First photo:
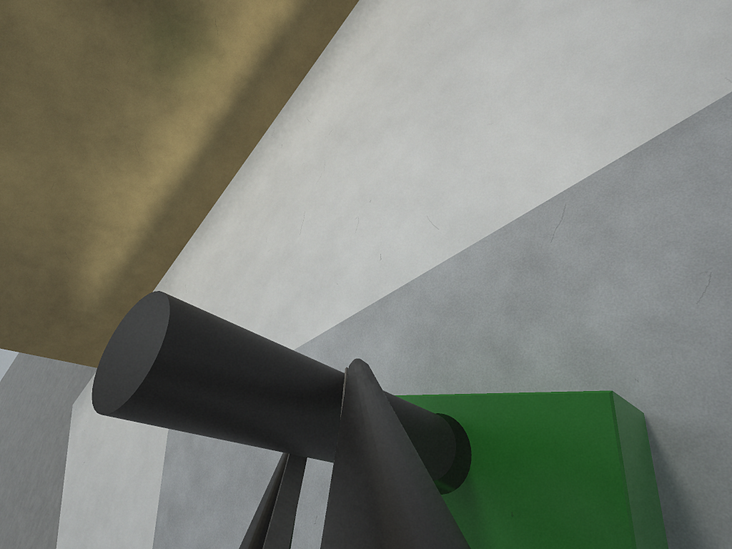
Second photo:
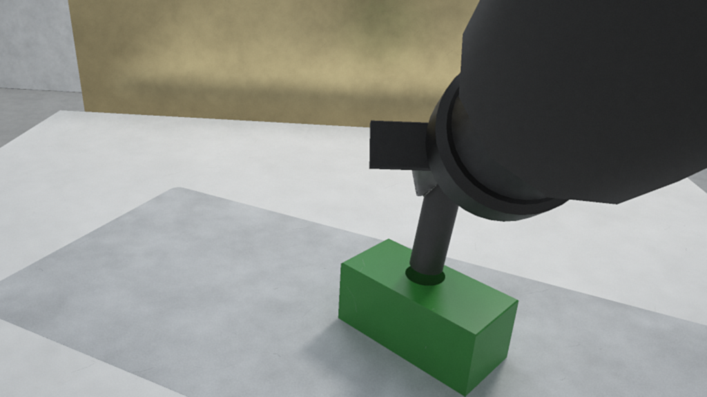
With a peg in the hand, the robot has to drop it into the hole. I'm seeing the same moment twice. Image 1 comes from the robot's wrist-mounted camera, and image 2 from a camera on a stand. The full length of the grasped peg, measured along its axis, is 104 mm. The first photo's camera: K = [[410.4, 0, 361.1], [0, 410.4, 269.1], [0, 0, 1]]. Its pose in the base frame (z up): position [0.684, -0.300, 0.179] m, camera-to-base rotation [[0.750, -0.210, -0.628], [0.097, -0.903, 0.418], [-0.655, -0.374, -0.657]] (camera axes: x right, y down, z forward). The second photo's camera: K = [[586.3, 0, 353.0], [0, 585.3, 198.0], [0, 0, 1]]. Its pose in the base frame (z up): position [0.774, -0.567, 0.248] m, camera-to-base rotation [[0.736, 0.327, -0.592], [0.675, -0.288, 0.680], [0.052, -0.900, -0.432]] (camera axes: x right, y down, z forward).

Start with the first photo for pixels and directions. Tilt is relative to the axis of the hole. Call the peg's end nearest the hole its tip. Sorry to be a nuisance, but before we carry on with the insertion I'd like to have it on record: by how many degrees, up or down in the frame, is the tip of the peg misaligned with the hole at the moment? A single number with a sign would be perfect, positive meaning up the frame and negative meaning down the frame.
-4°
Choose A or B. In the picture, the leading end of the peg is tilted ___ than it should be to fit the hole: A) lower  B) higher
A
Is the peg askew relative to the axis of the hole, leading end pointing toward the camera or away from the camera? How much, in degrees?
Away, 3°
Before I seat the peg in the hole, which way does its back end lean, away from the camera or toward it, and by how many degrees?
Toward the camera, by 3 degrees.
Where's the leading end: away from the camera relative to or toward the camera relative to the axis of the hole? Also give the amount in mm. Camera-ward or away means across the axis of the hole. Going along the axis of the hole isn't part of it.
Away, 1 mm
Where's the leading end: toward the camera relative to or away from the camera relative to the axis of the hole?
Away
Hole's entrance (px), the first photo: (437,452)
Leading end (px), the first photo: (426,445)
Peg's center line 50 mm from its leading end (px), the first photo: (331,414)
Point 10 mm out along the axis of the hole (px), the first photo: (421,449)
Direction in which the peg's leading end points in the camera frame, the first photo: [0.60, 0.45, 0.67]
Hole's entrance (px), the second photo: (425,274)
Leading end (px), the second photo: (426,265)
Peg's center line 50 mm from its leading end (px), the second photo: (442,195)
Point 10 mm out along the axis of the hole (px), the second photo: (426,261)
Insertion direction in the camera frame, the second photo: [-0.05, 0.90, 0.43]
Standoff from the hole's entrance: 5 mm
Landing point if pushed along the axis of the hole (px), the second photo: (425,272)
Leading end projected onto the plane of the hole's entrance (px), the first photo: (435,447)
